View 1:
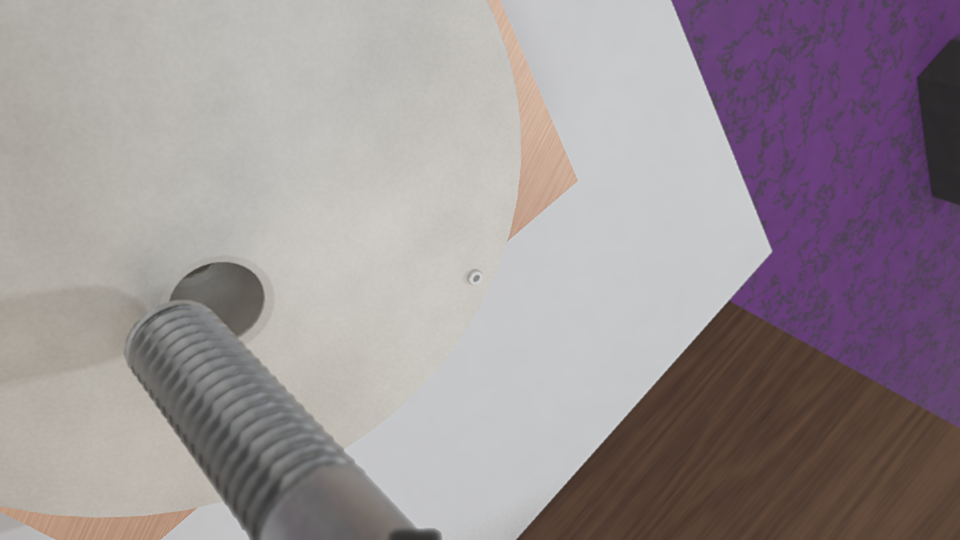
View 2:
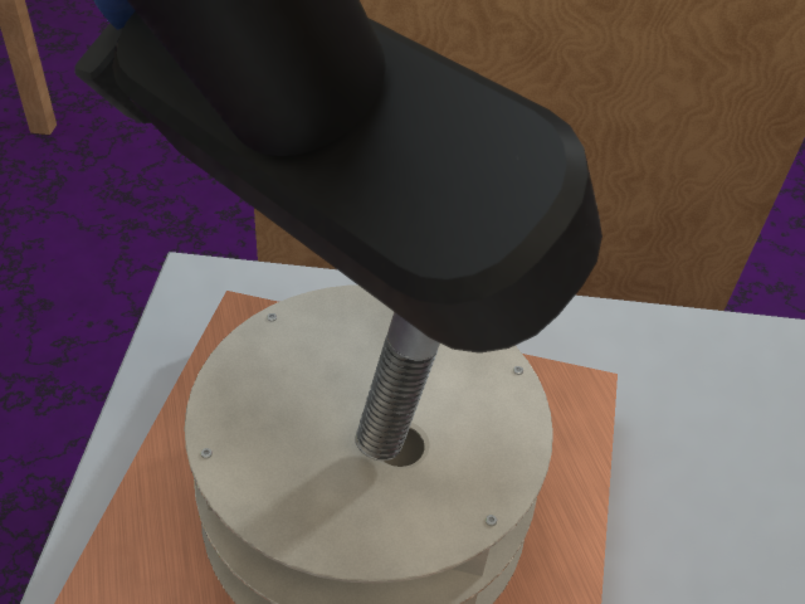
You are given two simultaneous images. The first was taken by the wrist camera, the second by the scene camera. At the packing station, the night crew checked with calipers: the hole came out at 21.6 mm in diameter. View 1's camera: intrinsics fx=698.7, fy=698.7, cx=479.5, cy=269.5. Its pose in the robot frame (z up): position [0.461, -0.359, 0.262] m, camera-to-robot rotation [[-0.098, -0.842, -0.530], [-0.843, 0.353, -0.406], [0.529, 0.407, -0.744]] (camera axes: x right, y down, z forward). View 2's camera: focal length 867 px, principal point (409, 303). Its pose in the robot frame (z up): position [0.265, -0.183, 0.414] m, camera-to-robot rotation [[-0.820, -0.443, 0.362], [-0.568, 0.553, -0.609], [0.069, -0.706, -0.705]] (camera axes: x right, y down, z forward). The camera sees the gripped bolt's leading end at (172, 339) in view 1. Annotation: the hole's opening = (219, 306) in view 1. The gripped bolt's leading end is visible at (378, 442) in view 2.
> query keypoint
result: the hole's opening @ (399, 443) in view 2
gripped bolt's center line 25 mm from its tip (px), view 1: (225, 404)
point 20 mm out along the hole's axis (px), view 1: (243, 349)
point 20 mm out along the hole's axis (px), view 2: (402, 414)
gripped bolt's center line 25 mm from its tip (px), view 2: (392, 401)
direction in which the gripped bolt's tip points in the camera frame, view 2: [-0.24, 0.74, 0.63]
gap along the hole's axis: 11.0 mm
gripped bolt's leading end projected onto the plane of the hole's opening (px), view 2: (377, 458)
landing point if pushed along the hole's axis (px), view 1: (162, 315)

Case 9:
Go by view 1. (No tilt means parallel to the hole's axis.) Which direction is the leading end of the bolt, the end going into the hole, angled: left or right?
left

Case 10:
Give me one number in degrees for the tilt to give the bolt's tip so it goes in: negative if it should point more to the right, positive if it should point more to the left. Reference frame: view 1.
-9°

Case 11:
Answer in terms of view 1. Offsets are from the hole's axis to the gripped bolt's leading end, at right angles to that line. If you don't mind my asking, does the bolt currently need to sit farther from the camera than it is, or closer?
farther

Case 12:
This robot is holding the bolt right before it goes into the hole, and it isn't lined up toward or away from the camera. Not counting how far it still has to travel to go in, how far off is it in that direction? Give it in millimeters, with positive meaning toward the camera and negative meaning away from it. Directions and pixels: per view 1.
+3.8 mm

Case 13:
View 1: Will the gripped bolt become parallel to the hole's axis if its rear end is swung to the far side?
no

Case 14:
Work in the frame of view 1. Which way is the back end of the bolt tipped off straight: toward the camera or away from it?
The back end is tipped away from the camera.

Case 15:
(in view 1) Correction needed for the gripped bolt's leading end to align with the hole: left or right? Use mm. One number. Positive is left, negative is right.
-11.6

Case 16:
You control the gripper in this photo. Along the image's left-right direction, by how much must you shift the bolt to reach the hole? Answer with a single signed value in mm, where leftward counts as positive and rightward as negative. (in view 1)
-11.6 mm
